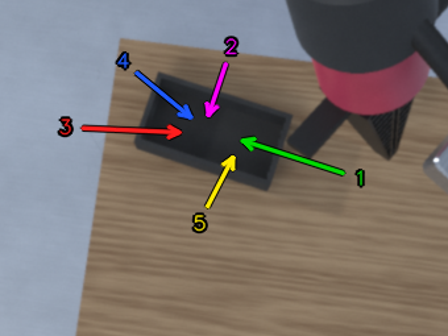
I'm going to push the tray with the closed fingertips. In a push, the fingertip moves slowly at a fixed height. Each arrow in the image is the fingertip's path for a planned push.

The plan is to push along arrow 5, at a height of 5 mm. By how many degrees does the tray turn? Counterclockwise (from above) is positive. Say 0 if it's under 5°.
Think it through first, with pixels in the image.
The push goes from (207, 206) to (232, 157).
In the image, it goes mostly up.
The center of mass is at (213, 133).
The push's line passes right of the center of mass.
Pushing up, right of the center of mass, turns it counterclockwise.
Answer: 17
